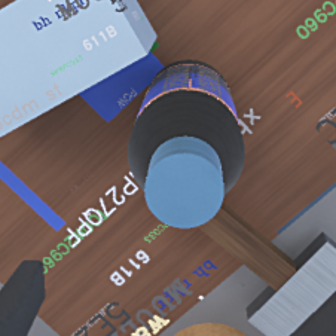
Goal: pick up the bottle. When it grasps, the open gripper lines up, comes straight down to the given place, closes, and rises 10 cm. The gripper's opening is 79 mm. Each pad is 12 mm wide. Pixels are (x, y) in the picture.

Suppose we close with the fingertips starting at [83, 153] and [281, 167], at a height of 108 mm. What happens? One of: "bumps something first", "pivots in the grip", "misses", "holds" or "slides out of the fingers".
holds
